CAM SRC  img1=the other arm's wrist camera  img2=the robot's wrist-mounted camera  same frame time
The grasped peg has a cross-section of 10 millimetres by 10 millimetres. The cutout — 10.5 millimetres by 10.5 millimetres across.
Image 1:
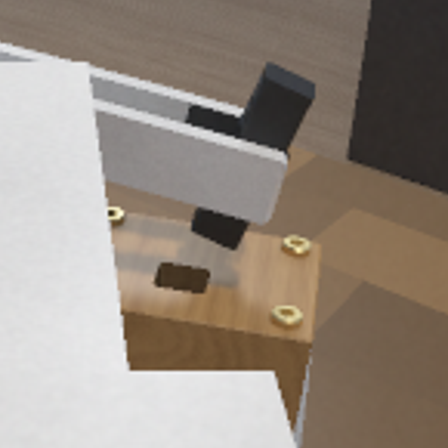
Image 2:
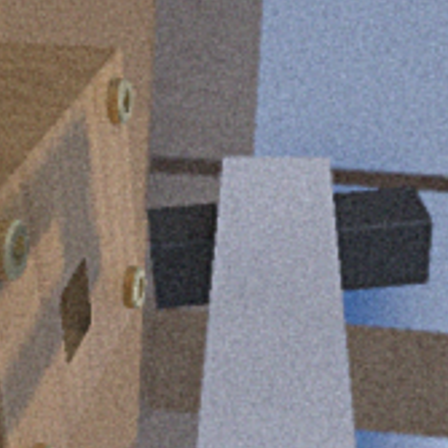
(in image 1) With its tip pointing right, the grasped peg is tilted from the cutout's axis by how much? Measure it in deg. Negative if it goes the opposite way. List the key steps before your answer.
Tip at (215, 230)
30 mm back along its center line: (279, 102)
If it were straight, that would be at (232, 89)
The difference has a component of 48.1 px right
At about 5.31 px/mm, that's 48.1 / 5.31 = 9.1 mm
Its rear end leans asin(9.1 / 30) = 18° that way, so its tip points left
=> -18

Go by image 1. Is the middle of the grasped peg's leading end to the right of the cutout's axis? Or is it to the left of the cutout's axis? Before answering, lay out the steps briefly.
Tip at (215, 230), cutout at (182, 277)
Gap along the axis ≈ 8.8 mm
Pushed straight in, it lands at (210, 268)
Its miss has a component of 26.5 px right
Scale that way ≈ 4.98 px/mm
Offset = 26.5 / 4.98 = 5.3 mm
=> Right

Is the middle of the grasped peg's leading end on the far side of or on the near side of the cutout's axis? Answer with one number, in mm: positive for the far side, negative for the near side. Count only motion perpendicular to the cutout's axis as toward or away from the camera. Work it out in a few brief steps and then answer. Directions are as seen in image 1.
Image 1: tip at (215, 230), cutout at (182, 277)
Image 2: tip at (151, 258), cutout at (76, 310)
Let g be the gap along the axis, d the offset away from image 1's camera, and s the offset to the right in image 1
s ≈ 5.3 mm
In image 1 it looks 10.1 mm out along the axis: 0.87 g + 0.49 d - 0.01 s = 10.1
In image 2 it looks -7.4 mm across the axis (down is positive): -0.78 d - 0.63 s = -7.4
Solving: g = 8.7 mm, d = 5.2 mm
=> +5.2

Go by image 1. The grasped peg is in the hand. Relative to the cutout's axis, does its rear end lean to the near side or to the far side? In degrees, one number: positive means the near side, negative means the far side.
0
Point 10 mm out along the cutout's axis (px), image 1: (187, 233)
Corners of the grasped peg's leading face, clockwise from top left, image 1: (194, 209), (239, 229), (236, 252), (189, 231)
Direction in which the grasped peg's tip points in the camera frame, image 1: [-0.33, 0.77, 0.55]
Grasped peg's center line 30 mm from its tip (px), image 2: (382, 237)
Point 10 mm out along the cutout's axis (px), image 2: (153, 317)
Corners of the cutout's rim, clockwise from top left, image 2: (85, 253), (92, 322), (67, 369), (58, 297)
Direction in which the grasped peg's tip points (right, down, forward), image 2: [-0.99, 0.09, -0.13]
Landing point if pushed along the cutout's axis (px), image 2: (84, 253)

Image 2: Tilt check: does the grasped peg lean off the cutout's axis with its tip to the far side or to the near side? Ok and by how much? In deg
Near side, 14°

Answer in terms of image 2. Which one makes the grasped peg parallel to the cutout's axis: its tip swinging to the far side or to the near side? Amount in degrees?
Far side, 14°

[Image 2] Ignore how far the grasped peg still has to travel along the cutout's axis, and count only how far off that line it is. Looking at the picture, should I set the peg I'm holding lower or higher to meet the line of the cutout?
lower

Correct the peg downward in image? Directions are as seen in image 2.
Yes
